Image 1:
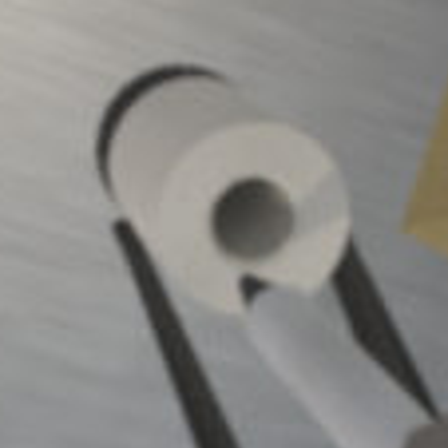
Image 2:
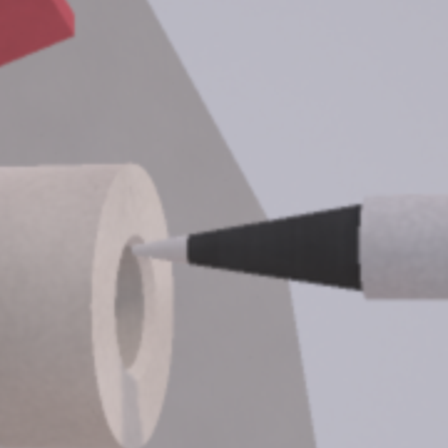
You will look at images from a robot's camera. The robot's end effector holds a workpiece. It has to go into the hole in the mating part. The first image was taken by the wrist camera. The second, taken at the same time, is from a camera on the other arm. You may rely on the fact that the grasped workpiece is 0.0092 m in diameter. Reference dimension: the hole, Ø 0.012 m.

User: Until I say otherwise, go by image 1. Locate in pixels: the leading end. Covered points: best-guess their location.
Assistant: (237, 272)
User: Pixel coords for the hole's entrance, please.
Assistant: (255, 221)
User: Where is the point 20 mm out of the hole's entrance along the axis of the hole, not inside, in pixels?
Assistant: (296, 260)
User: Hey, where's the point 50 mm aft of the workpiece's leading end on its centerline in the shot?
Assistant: (351, 396)
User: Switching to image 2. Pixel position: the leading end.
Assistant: (133, 250)
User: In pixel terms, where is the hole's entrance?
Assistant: (136, 307)
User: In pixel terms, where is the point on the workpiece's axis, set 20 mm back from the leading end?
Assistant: (350, 247)
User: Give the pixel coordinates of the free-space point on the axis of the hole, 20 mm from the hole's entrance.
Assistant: (344, 307)
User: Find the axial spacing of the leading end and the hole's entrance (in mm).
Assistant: 1.3 mm
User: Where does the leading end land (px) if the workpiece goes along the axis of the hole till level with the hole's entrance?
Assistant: (120, 250)
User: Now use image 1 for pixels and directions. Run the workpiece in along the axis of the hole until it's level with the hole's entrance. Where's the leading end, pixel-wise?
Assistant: (235, 269)
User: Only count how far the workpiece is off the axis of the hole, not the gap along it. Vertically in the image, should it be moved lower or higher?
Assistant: Higher
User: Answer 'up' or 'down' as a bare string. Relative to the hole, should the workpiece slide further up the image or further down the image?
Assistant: up
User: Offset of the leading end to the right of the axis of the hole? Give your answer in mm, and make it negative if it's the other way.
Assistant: -3.2
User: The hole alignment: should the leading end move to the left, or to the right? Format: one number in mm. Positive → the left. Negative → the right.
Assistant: -3.2
